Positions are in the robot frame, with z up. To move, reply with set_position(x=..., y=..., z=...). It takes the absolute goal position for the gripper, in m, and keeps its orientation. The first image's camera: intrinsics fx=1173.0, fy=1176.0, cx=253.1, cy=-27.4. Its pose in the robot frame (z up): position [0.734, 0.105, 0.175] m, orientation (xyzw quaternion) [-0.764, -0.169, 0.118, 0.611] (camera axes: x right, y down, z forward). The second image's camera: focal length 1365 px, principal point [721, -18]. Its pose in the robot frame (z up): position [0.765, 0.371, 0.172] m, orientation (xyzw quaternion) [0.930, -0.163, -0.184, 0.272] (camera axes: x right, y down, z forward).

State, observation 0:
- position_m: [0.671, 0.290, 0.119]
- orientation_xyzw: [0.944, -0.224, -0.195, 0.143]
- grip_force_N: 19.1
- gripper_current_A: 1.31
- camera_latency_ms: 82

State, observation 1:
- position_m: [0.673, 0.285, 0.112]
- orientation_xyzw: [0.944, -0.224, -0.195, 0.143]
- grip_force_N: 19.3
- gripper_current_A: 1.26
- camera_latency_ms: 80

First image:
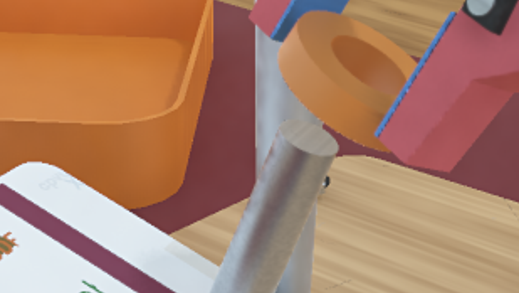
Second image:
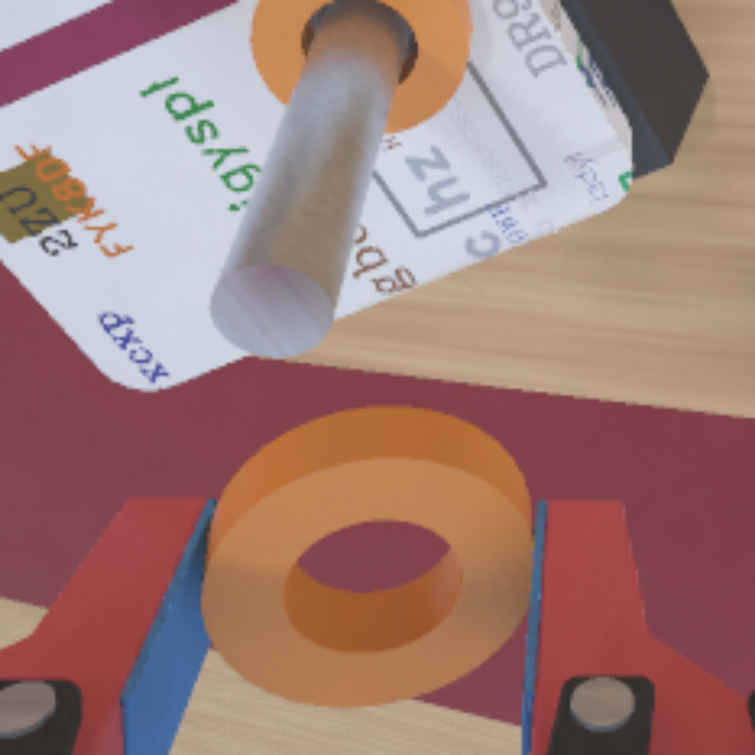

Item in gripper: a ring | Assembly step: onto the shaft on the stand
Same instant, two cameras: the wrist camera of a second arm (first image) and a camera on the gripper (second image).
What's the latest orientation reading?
[0.944, -0.224, -0.195, 0.143]
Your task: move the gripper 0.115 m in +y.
set_position(x=0.673, y=0.400, z=0.112)
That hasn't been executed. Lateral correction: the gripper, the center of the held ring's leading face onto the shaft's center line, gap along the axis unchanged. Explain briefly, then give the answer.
Now at [0.673, 0.285, 0.112]
Move by [-0.006, 0.014, 0.002]
x: 0.673 - 0.006 = 0.667
y: 0.285 + 0.014 = 0.299
z: 0.112 + 0.002 = 0.114
Answer: set_position(x=0.667, y=0.299, z=0.114)
